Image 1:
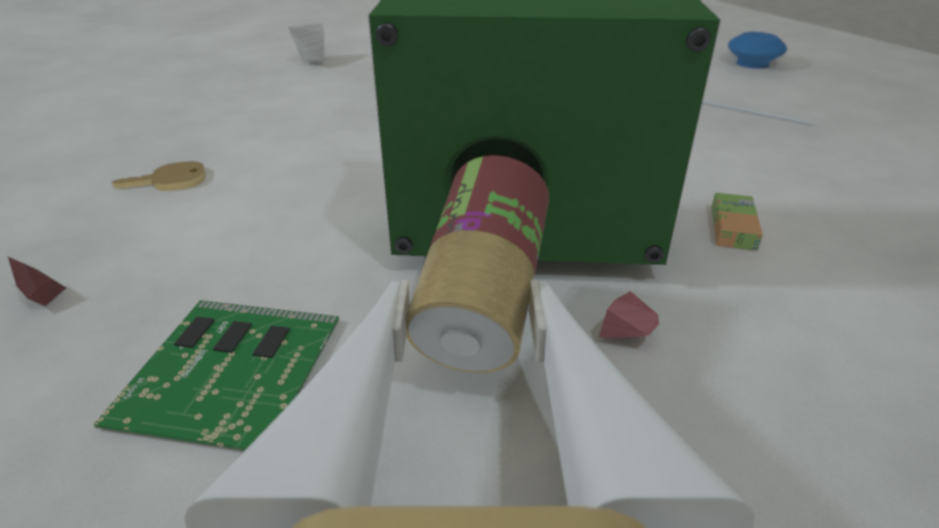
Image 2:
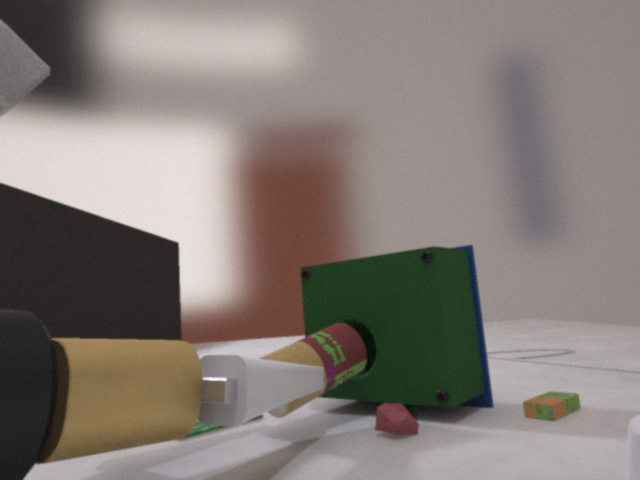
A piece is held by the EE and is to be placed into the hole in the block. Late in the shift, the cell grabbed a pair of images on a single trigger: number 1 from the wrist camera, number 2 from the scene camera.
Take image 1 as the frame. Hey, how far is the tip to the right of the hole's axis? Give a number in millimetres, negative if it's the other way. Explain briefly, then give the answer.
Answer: Tip at (500, 194), hole at (496, 185)
Gap along the axis ≈ 8.2 mm
Pushed straight in, it lands at (501, 182)
Its miss has a component of 4.7 px to the right
Scale that way ≈ 2.85 px/mm
Offset = 4.7 / 2.85 = 1.6 mm
Final answer: 1.6

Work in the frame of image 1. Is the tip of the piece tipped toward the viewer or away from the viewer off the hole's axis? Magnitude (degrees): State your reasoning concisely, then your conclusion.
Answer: If it were straight, the piece would be seen about 29° from end-on
It's seen about 43° from end-on
Its tail end leans 43 - 29 = 14° away from the viewer, so its tip points toward the viewer
Final answer: toward, 14°

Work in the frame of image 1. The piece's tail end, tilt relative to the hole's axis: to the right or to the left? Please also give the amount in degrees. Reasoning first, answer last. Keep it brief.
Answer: Tip at (500, 194)
50 mm back along its center line: (469, 309)
If it were straight, that would be at (495, 282)
The difference has a component of 25.0 px to the left
At about 3.57 px/mm, that's 25.0 / 3.57 = 7.0 mm
Its tail end leans asin(7.0 / 50) = 8° that way, so its tip points to the right
Final answer: left, 8°
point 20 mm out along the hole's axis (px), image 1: (494, 214)
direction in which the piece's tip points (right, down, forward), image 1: [0.21, -0.74, 0.64]
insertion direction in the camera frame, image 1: [0.07, -0.58, 0.81]
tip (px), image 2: (346, 348)
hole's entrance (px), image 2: (352, 348)
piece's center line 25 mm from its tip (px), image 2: (317, 363)
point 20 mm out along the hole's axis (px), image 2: (332, 352)
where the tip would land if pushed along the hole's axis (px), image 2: (354, 346)

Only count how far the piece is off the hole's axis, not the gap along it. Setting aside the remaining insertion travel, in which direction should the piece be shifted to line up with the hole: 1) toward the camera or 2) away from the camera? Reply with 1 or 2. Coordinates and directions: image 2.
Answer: 2

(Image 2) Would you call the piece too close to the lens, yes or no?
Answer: Yes

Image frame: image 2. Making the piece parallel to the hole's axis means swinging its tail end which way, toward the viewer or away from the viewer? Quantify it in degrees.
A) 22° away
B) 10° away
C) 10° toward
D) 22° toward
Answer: C

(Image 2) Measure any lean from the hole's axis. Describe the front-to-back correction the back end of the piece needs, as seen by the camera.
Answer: Leaning toward the camera
